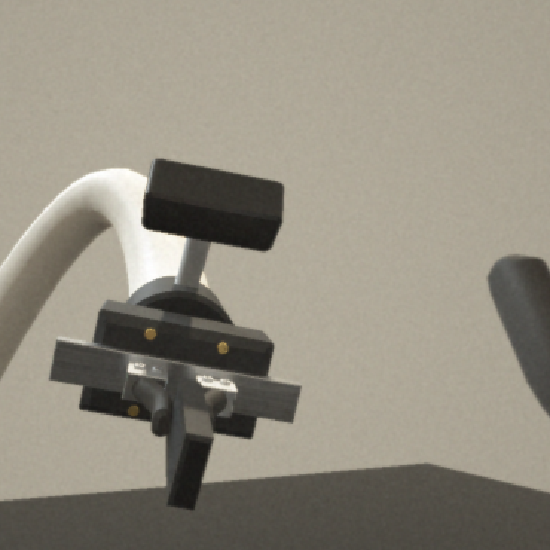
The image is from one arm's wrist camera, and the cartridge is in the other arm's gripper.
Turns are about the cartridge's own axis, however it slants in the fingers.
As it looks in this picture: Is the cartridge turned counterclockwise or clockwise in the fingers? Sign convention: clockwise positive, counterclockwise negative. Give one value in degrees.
2
